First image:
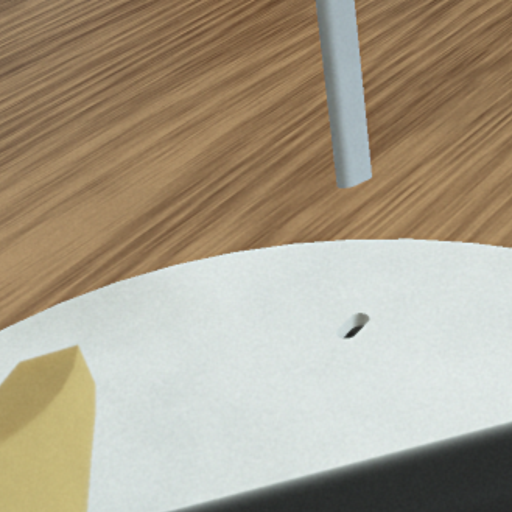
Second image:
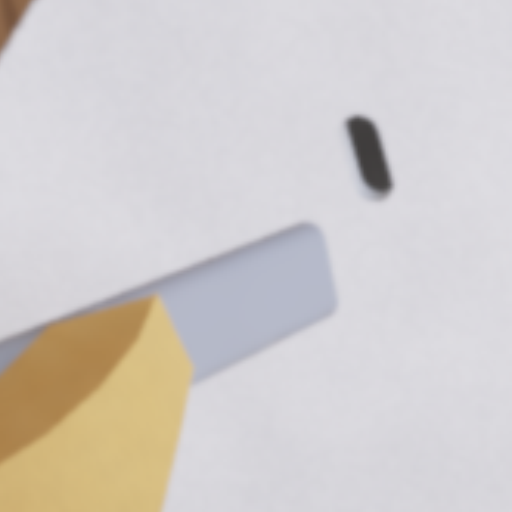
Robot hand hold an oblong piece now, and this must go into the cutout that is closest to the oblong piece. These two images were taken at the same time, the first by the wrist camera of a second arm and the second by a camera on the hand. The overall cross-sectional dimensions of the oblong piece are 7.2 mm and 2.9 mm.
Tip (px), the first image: (354, 181)
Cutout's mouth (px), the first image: (353, 325)
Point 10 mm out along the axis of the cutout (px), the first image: (350, 274)
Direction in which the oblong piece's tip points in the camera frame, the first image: [0.13, 0.88, 0.46]
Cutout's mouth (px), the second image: (366, 159)
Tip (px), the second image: (314, 270)
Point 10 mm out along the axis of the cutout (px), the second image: (341, 198)
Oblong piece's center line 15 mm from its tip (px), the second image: (209, 317)
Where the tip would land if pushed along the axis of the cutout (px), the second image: (383, 156)
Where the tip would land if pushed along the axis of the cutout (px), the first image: (360, 328)

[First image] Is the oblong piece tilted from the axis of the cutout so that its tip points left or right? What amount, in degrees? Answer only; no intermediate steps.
Right, 3.7°

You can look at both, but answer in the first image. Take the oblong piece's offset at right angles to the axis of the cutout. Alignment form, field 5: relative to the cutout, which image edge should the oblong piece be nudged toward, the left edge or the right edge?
Left edge

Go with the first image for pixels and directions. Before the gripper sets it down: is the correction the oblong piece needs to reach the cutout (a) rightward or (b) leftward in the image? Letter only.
b

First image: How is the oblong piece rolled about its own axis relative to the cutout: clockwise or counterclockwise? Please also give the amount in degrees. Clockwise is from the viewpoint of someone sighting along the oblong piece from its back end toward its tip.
Clockwise, 1.0°

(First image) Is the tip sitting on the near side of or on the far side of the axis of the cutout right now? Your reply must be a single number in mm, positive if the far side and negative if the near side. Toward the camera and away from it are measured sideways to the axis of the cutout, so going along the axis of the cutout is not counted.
-0.8

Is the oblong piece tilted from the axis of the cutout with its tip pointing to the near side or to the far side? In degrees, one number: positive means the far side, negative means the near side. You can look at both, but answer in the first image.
-15.5

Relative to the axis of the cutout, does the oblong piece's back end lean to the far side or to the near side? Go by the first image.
Far side
